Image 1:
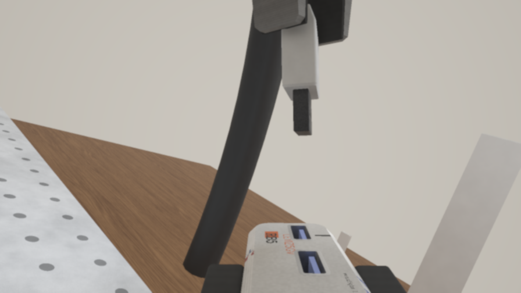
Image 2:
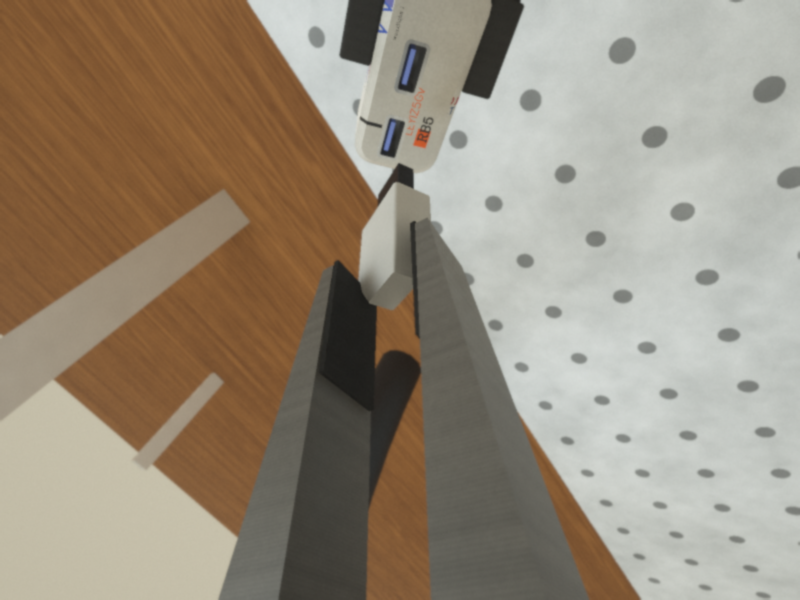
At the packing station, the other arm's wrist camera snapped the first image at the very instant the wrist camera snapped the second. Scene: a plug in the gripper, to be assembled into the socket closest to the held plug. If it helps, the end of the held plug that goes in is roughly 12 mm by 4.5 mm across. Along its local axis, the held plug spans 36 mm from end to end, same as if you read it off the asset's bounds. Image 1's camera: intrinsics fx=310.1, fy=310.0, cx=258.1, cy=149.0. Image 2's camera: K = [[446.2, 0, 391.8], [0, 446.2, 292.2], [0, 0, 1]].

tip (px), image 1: (303, 133)
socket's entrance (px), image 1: (300, 232)
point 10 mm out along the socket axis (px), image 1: (300, 200)
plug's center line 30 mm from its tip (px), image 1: (301, 35)
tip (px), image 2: (395, 182)
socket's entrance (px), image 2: (392, 138)
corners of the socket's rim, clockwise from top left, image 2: (389, 117), (405, 121), (394, 158), (379, 154)
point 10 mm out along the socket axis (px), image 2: (392, 154)
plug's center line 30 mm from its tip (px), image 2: (393, 270)
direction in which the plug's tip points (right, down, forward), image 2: [0.02, -0.80, 0.60]
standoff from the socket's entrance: 30.9 mm
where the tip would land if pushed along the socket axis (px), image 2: (394, 129)
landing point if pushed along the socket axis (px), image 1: (301, 235)
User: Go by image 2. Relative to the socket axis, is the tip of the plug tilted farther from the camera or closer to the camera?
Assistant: closer
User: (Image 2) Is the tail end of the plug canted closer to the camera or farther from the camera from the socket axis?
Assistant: farther
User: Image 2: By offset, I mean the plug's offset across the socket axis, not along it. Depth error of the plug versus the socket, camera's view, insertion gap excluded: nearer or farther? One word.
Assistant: nearer
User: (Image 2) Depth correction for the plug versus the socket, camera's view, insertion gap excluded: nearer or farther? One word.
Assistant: farther
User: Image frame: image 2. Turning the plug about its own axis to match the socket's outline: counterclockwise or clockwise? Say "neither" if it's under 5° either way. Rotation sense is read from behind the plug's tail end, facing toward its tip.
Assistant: counterclockwise
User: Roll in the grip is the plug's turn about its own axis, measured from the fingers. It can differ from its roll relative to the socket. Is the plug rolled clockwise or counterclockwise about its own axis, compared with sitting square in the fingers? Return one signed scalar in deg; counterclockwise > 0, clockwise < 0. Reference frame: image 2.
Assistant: +30
